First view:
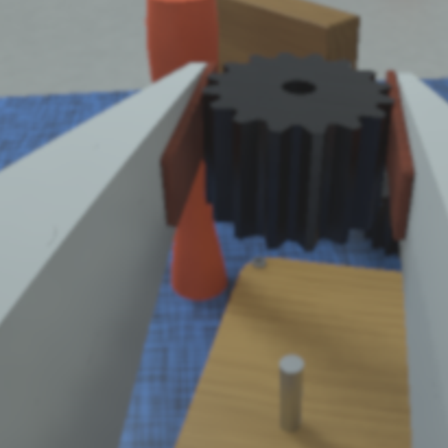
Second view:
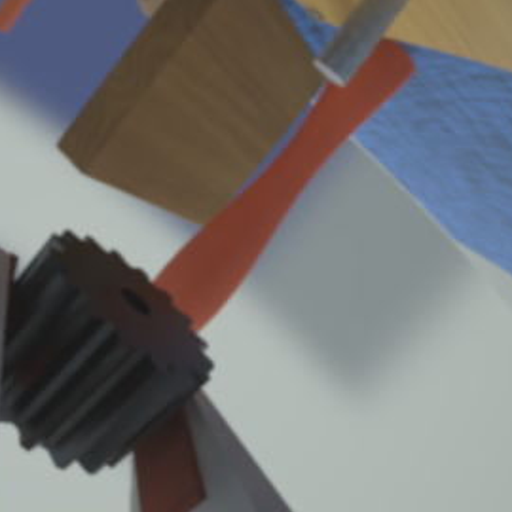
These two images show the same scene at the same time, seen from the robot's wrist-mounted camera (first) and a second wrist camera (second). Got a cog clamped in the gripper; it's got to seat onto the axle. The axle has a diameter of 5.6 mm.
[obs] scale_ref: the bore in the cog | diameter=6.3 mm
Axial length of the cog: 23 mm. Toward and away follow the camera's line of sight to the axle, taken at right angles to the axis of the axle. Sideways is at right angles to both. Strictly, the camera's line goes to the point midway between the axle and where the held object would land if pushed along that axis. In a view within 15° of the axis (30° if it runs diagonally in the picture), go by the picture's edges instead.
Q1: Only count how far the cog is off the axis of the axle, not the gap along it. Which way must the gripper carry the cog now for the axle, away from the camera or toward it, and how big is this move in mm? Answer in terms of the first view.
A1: Toward the camera, 3 mm.
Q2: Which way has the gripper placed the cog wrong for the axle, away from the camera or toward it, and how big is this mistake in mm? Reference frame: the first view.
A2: Away from the camera, 3 mm.
